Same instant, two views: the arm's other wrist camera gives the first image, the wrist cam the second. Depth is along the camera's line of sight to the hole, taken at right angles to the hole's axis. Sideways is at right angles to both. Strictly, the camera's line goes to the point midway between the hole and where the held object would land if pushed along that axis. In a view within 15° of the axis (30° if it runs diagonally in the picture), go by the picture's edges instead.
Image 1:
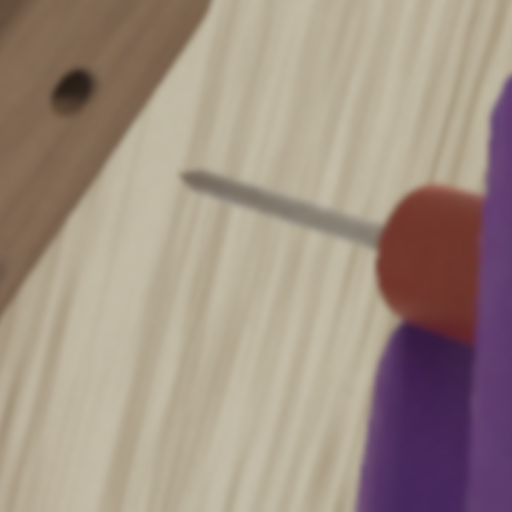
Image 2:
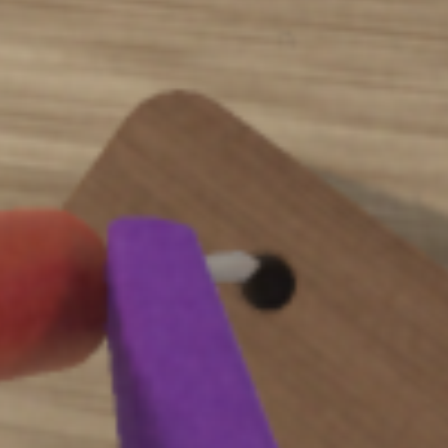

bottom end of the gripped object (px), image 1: (179, 174)
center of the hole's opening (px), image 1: (74, 95)
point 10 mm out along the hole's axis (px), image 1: (150, 146)
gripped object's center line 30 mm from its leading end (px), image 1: (425, 251)
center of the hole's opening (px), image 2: (267, 282)
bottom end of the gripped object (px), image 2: (257, 263)
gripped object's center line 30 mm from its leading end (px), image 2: (50, 288)
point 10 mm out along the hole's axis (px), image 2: (250, 272)
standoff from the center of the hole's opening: 13 mm
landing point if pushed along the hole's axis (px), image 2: (278, 278)
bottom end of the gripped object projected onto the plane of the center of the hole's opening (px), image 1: (76, 104)
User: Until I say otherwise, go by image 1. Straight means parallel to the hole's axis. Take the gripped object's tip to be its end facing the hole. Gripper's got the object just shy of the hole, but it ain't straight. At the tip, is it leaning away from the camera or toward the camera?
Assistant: Away
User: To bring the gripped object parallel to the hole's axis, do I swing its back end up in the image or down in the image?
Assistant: down
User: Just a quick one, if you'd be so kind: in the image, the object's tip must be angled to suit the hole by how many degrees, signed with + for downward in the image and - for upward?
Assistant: -9°
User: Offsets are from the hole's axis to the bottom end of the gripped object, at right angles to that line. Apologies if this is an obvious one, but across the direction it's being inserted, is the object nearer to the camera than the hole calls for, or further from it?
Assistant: further
